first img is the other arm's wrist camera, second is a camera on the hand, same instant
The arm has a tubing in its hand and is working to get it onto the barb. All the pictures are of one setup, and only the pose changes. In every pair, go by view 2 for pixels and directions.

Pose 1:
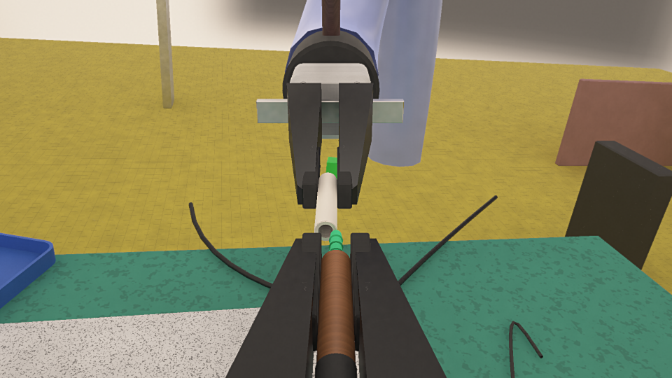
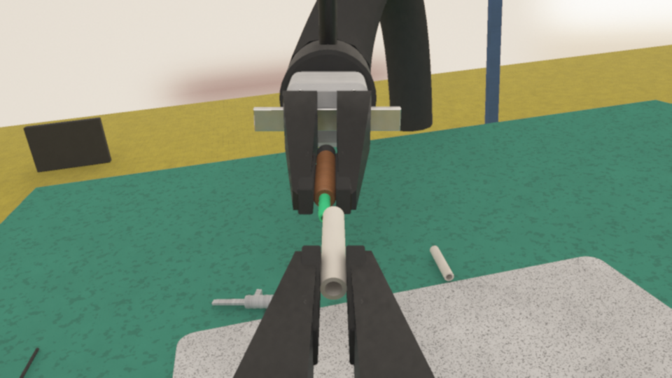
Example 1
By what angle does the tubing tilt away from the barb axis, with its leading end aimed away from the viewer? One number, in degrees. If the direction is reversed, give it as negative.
-1

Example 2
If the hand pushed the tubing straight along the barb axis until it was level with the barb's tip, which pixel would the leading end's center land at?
(333, 215)

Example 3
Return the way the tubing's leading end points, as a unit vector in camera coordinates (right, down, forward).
[0.00, -0.42, 0.91]

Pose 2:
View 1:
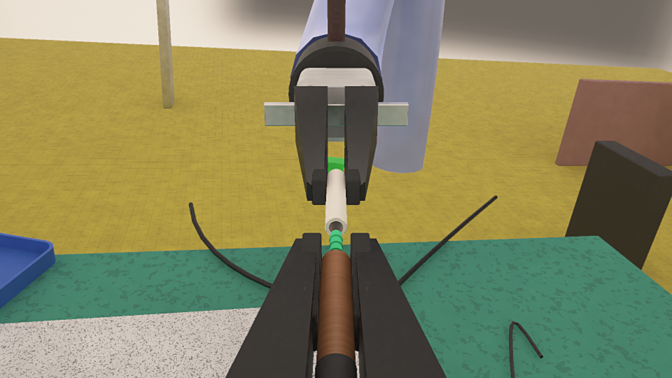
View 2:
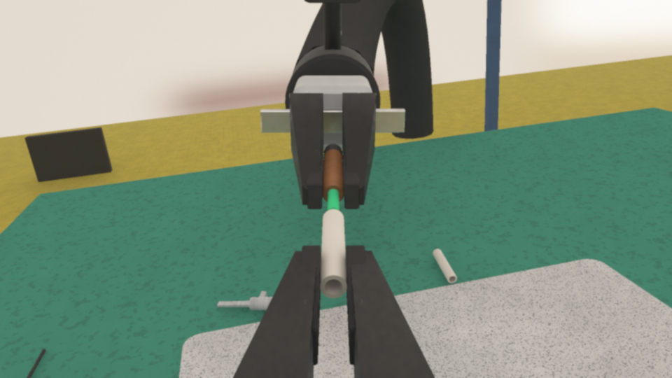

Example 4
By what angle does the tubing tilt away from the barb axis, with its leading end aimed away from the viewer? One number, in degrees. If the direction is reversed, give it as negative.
0

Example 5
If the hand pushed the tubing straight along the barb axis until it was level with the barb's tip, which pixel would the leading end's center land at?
(333, 212)

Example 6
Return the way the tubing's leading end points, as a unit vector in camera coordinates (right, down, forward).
[-0.01, -0.38, 0.92]

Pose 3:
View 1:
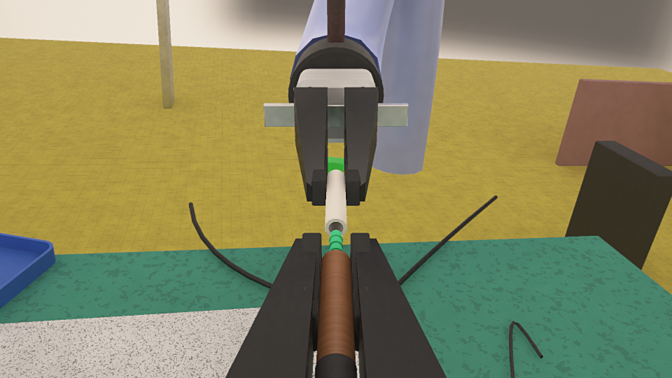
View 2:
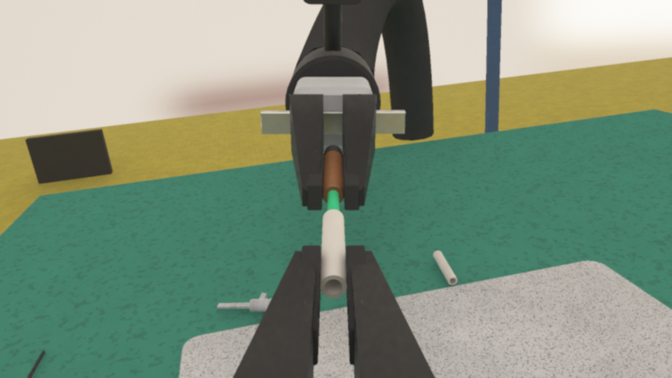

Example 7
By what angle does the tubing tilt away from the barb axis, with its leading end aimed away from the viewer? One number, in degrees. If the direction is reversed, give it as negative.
0

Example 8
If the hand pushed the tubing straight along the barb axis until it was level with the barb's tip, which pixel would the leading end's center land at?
(333, 213)

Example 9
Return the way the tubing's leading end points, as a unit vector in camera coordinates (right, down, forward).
[-0.01, -0.38, 0.92]

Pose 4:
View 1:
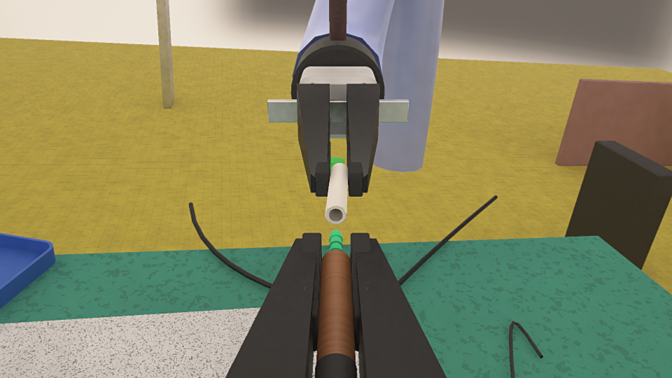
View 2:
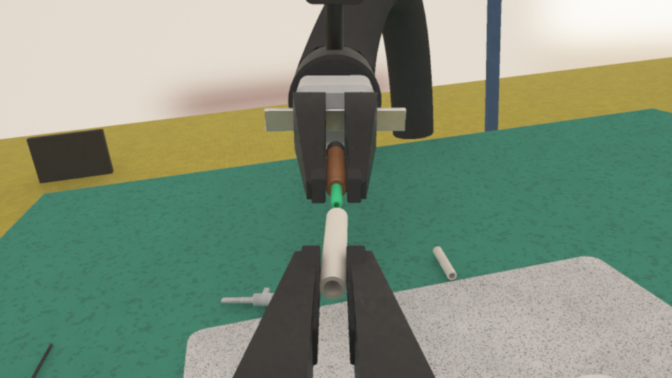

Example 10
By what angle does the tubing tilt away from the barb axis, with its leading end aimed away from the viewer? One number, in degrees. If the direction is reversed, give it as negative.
-1

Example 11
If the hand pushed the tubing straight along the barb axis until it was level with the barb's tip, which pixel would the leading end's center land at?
(336, 202)

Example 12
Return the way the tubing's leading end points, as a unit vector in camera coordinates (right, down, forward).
[0.03, -0.40, 0.92]

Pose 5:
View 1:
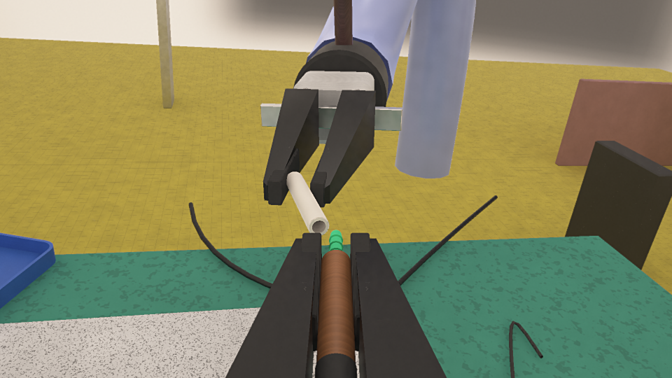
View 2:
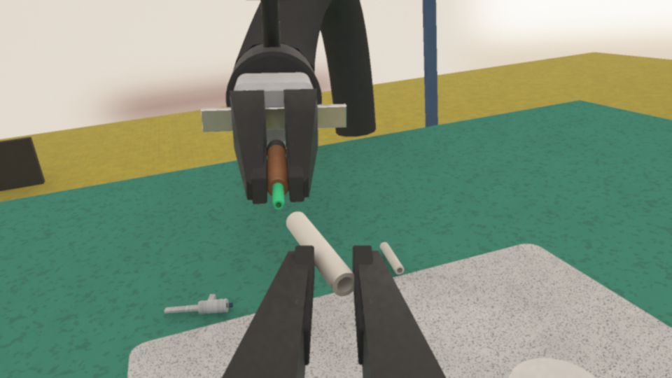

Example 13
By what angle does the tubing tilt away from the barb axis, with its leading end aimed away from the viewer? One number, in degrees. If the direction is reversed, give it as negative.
-1

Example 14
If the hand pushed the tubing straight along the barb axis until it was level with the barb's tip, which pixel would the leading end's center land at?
(294, 209)

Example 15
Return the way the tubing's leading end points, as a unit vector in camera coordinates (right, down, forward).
[-0.38, -0.35, 0.85]
